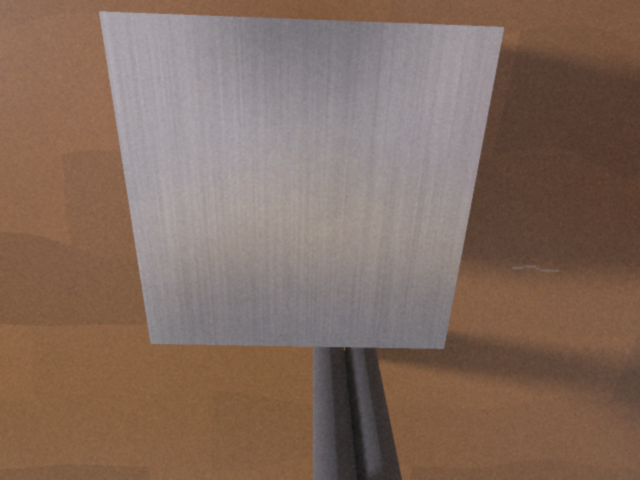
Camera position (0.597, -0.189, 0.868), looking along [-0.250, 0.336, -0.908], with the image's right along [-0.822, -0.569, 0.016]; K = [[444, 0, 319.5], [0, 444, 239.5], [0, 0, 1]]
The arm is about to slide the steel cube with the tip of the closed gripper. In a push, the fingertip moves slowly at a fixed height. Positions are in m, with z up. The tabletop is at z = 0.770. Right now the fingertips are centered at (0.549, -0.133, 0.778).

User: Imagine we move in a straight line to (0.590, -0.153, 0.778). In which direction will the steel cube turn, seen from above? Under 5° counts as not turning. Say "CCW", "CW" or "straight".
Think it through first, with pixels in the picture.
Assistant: The push goes from (343, 353) to (246, 206).
In the picture, it goes mostly up.
The center of mass is at (303, 164). Projected to the push's height, it's at (305, 145).
The push's line passes left of the center of mass.
Pushing up, left of the center of mass, turns it clockwise.
Answer: CW
